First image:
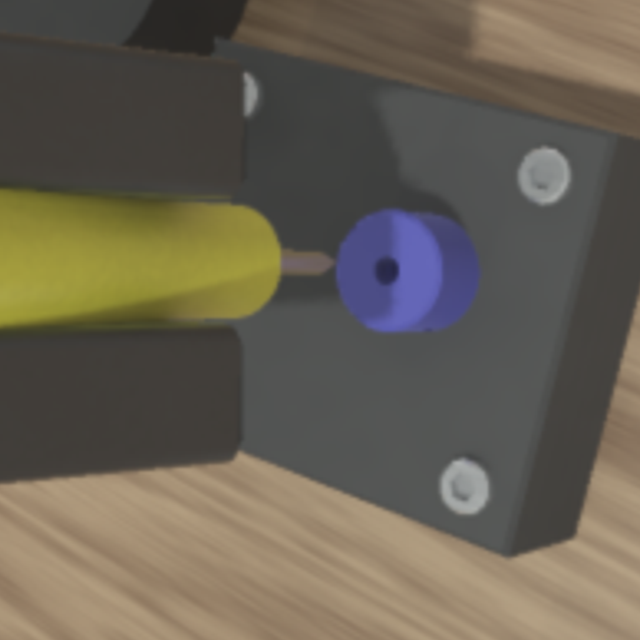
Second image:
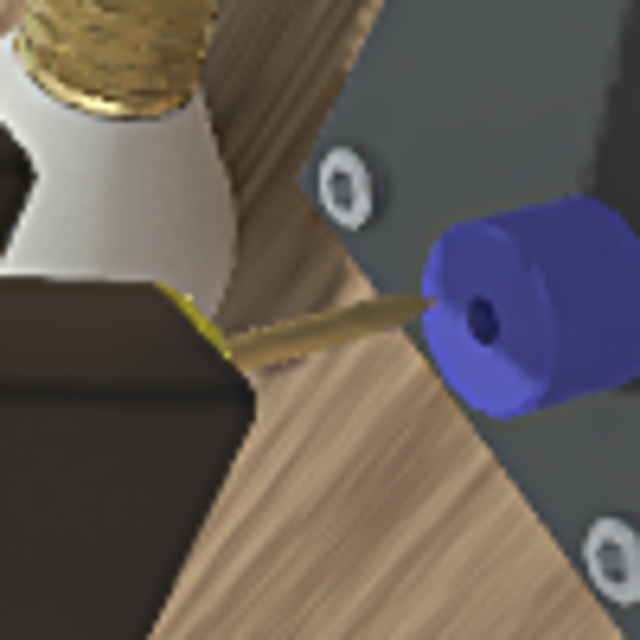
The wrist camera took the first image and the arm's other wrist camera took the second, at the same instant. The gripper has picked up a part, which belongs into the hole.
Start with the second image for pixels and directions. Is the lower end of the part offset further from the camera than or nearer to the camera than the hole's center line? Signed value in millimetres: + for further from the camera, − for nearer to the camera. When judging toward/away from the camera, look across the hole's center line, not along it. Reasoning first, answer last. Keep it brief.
The second image: tip at (436, 300), hole at (482, 321)
The first image: tip at (334, 262), hole at (386, 270)
Let g be the gap along the axis, d the offset away from the second image's camera, and s the offset downward in the second image
s ≈ -1.8 mm
In the second image it looks 2.1 mm out along the axis: 0.78 g + 0.63 d = 2.1
In the first image it looks 4.9 mm out along the axis: 0.48 g - 0.62 d - 0.62 s = 4.9
Solving: g = 4.7 mm, d = -2.5 mm
Answer: -2.5

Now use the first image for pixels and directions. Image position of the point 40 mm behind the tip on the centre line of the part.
(63, 259)

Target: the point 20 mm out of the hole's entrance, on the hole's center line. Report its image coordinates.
(271, 265)

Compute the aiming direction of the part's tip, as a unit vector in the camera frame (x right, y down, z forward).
[0.50, 0.01, 0.86]

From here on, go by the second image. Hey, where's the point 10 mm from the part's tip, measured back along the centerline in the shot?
(288, 340)

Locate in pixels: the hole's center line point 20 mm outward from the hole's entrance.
(194, 399)

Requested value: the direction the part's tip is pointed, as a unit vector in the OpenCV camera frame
[0.82, -0.23, 0.53]

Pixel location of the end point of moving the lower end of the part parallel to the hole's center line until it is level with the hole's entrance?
(501, 283)

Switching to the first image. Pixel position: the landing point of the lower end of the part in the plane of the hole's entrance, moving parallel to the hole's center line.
(359, 264)
